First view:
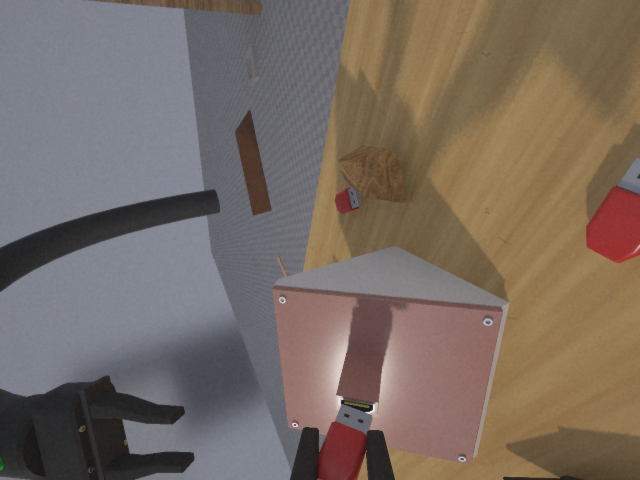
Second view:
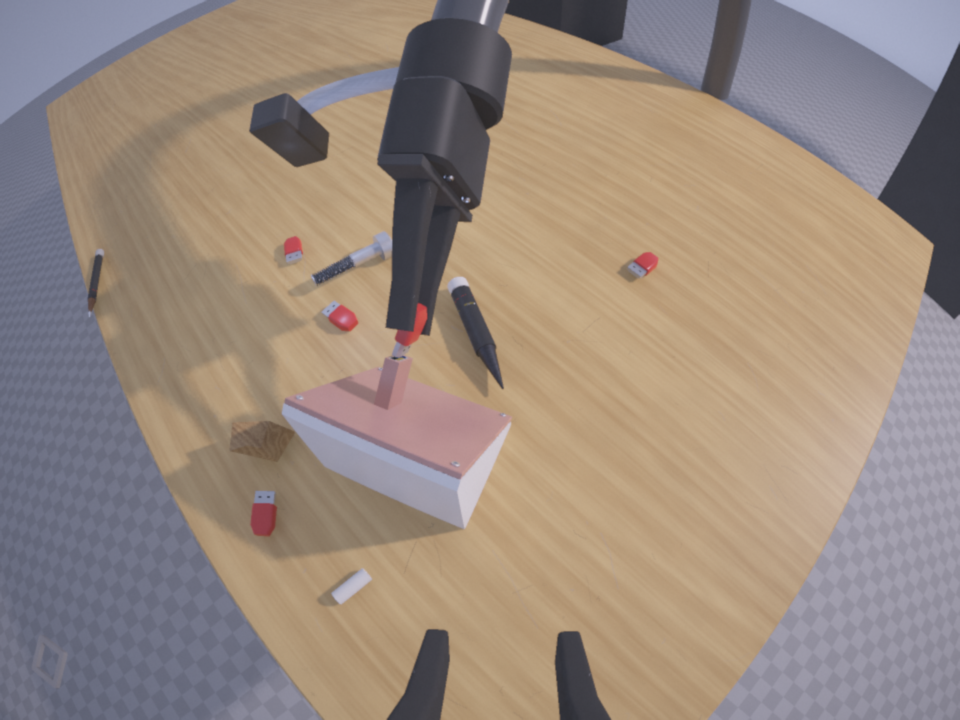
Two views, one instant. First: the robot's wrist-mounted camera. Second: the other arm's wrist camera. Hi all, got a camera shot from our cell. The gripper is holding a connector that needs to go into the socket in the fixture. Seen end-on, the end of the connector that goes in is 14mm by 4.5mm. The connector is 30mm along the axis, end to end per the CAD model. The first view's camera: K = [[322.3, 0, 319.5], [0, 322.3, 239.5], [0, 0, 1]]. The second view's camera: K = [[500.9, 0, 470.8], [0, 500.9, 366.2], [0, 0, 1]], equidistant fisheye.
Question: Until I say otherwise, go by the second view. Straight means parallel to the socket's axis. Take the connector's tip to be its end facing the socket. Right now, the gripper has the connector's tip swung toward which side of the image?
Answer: Left
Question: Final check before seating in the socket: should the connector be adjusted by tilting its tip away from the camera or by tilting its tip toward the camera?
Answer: It should be adjusted by tilting its tip 15° toward the camera.
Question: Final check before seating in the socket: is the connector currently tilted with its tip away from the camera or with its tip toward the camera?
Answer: It is tilted with its tip 15° away from the camera.
